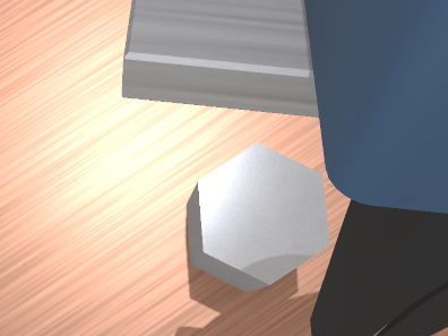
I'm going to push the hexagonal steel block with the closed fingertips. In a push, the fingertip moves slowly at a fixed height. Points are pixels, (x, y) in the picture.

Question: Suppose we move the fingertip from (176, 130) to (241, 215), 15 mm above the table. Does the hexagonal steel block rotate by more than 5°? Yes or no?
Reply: No
